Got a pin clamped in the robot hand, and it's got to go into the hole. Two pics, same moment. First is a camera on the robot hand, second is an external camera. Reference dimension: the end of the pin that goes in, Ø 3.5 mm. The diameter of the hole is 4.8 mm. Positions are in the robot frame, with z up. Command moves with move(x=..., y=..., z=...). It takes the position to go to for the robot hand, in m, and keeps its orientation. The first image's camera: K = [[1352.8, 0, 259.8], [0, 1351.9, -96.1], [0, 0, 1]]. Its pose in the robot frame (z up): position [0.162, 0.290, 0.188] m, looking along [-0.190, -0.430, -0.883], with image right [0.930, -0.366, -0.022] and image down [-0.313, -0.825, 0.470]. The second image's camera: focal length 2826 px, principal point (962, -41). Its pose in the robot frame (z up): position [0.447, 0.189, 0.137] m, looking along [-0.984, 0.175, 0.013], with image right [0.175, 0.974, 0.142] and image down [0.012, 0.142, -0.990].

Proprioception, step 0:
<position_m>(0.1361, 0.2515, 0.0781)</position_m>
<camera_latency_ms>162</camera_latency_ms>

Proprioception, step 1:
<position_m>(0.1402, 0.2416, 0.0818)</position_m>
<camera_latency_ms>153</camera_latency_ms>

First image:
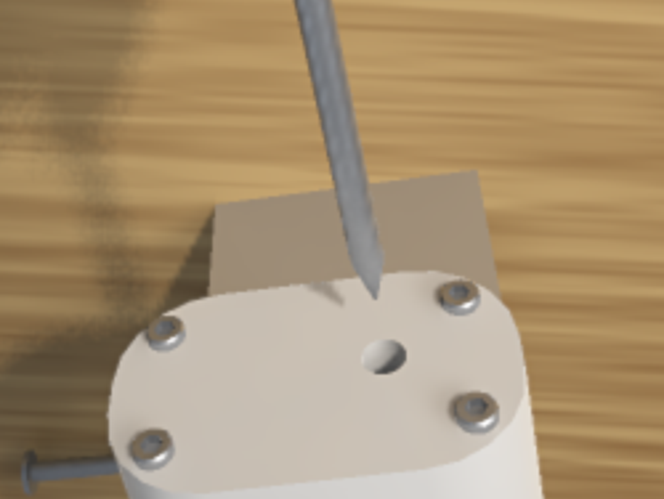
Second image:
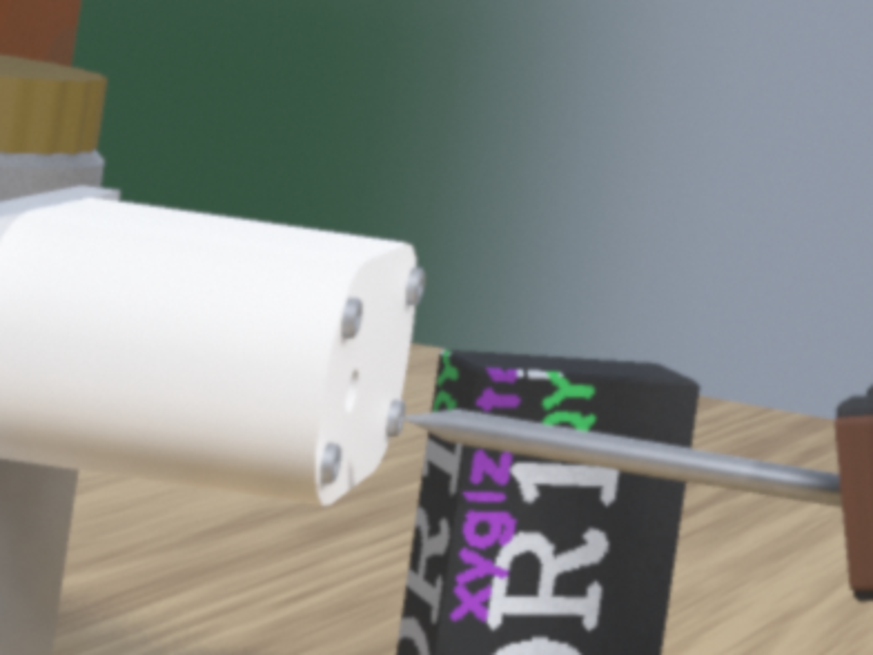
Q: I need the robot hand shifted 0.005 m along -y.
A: move(x=0.1402, y=0.2366, z=0.0818)
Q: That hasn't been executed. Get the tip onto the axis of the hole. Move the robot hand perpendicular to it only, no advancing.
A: move(x=0.1401, y=0.2416, z=0.0839)
